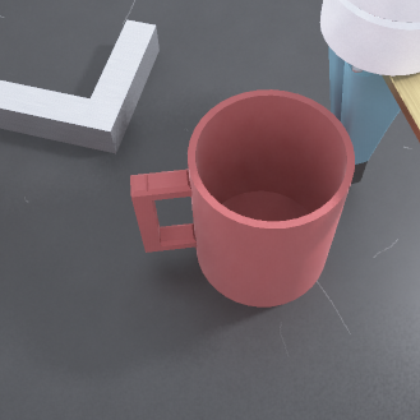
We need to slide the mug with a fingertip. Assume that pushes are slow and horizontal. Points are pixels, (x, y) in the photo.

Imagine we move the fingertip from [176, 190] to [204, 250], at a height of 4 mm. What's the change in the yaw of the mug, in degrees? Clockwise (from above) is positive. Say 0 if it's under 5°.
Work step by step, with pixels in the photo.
In the photo, it goes mostly down.
The center of mass is at [253, 212]. Projected to the push's height, it's at [250, 243].
The push's line passes left of the center of mass.
Pushing down, left of the center of mass, turns it counterclockwise.
Answer: -29
